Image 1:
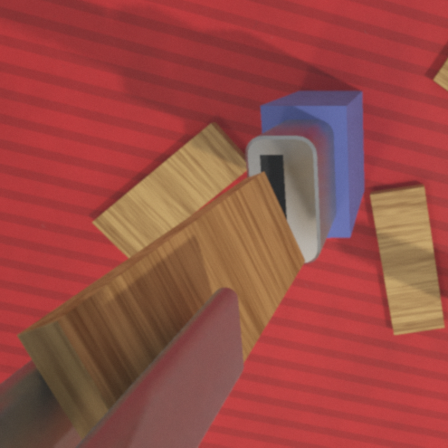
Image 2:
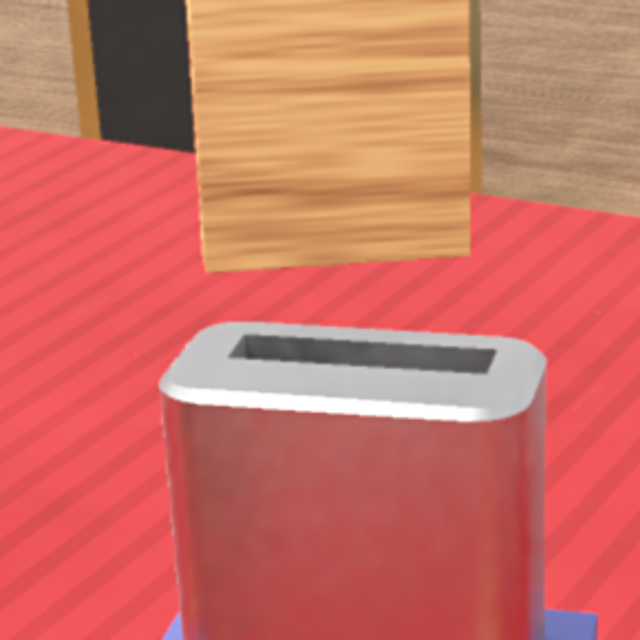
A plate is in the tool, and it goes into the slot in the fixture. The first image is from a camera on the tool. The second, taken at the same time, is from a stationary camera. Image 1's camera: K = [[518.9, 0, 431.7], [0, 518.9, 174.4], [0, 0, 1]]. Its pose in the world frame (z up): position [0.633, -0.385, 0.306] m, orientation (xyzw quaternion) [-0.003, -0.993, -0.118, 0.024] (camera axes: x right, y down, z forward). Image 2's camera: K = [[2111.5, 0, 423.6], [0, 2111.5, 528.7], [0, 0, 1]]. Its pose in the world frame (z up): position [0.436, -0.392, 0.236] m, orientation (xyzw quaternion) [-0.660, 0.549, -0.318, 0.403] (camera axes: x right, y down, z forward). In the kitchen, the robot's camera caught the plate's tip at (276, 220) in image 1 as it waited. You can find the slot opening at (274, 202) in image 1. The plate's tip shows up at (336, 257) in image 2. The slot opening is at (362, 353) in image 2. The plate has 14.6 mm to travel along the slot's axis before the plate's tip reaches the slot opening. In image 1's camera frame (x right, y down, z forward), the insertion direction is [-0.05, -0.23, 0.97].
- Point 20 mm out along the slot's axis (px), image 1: (258, 220)
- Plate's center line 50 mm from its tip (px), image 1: (213, 288)
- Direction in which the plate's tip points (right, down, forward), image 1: [0.00, -0.23, 0.97]
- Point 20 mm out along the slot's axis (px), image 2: (356, 205)
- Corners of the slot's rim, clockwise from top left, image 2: (244, 333), (497, 349), (486, 374), (226, 357)
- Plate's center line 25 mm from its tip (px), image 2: (329, 55)
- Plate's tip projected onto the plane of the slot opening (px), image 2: (341, 365)
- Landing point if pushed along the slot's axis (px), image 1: (286, 207)
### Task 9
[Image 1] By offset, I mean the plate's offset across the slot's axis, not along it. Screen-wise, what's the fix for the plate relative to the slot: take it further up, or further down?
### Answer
Take it further up on the screen.
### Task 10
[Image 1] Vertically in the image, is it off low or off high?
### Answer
Low
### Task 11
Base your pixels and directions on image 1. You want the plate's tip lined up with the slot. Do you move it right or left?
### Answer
Left
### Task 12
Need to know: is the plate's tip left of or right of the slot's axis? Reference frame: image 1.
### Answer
Right
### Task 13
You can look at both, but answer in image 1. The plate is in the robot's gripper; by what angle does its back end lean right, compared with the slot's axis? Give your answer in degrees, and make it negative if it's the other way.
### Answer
-3
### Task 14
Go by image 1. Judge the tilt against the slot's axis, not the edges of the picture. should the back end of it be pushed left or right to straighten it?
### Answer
right
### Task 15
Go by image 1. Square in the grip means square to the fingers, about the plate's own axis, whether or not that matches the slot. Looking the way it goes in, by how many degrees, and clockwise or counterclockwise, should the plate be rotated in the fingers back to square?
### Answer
It should be rotated 21° clockwise back to square.
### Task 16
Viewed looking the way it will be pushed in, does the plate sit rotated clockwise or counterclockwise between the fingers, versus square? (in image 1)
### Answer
counterclockwise
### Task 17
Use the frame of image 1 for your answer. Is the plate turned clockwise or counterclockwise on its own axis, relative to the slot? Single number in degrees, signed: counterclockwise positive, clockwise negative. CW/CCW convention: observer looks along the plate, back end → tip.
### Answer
21
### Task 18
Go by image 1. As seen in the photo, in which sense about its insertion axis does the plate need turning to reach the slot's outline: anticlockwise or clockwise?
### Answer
clockwise
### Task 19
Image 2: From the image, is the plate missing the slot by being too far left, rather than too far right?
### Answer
Yes
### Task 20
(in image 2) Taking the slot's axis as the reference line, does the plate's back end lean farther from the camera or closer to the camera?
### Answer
Farther
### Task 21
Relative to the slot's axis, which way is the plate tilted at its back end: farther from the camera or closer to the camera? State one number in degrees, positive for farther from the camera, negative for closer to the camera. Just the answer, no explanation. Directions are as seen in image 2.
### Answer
3
